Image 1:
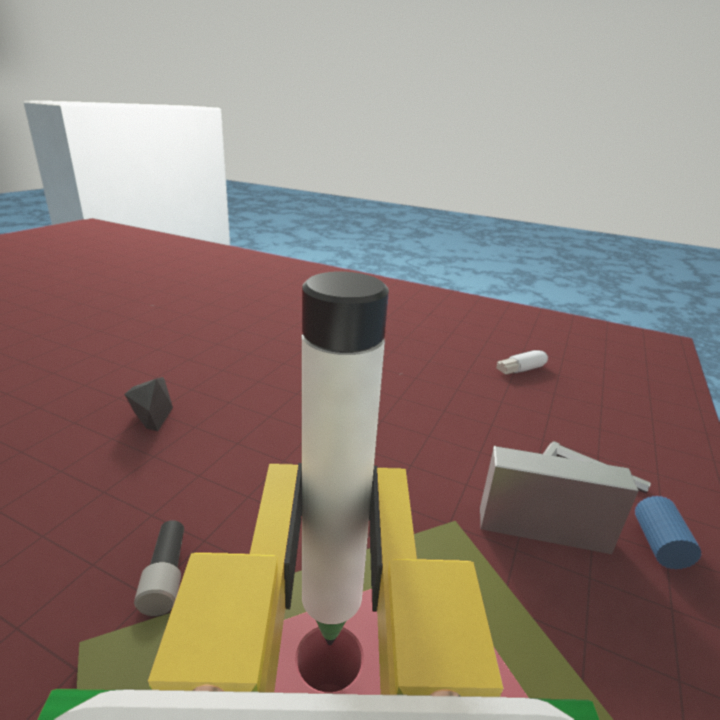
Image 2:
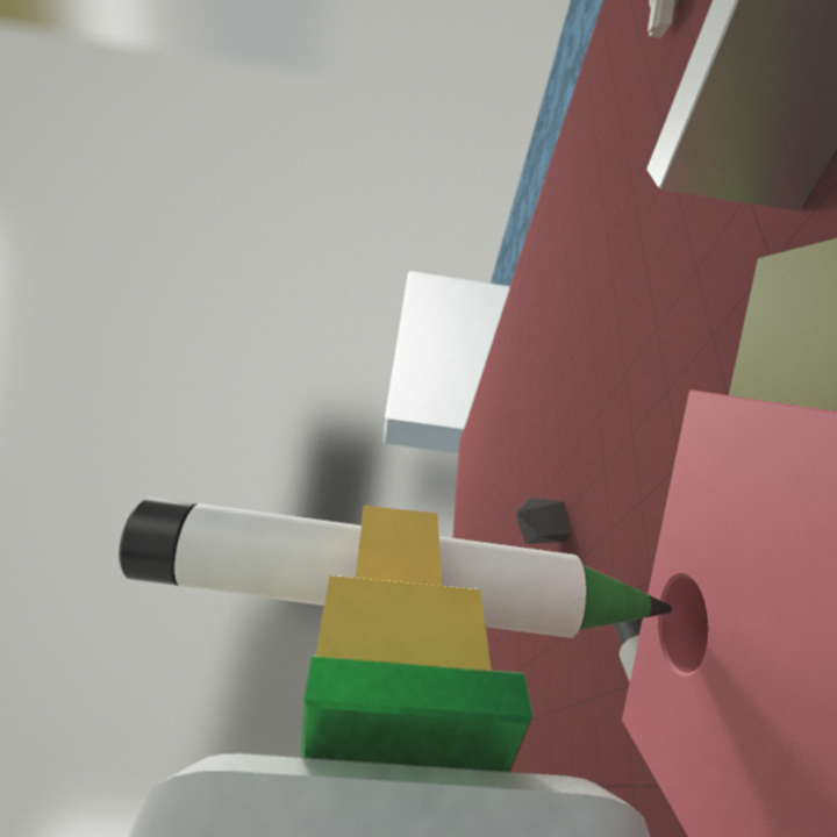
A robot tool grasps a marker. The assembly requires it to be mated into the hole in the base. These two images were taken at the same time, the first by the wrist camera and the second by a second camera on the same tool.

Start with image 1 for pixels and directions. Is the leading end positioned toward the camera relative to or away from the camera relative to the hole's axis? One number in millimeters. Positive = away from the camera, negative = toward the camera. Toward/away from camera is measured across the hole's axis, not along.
4.0

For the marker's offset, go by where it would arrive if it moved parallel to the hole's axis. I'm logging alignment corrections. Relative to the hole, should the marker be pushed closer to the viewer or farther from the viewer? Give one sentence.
It should be pushed closer to the viewer.
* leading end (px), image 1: (329, 642)
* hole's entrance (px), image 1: (329, 656)
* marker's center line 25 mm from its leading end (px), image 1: (332, 593)
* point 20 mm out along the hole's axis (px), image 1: (331, 618)
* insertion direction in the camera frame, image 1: [-0.06, 0.88, 0.46]
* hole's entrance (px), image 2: (680, 623)
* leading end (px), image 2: (669, 608)
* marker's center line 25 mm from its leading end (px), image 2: (567, 595)
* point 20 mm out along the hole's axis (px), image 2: (596, 611)
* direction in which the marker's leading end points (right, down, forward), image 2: [0.99, 0.14, 0.03]
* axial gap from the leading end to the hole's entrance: 1.2 mm
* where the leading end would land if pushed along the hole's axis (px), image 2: (674, 609)
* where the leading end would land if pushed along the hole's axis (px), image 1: (329, 644)

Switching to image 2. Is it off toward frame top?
Yes

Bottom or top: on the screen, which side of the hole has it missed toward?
top
